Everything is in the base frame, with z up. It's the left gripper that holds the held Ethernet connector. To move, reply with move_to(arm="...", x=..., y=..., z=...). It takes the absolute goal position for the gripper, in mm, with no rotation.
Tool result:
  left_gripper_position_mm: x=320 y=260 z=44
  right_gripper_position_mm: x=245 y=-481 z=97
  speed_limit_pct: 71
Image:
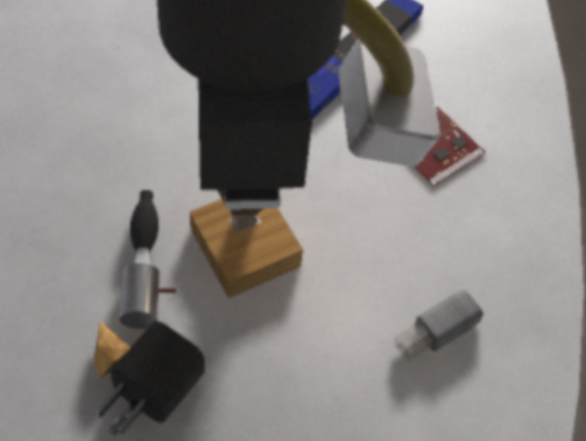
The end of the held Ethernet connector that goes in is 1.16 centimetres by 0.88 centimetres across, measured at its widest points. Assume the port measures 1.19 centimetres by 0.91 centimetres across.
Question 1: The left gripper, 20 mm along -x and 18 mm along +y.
move_to(arm="left", x=300, y=278, z=44)
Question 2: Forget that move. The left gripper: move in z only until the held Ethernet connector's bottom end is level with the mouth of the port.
move_to(arm="left", x=320, y=260, z=44)
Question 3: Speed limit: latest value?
71%
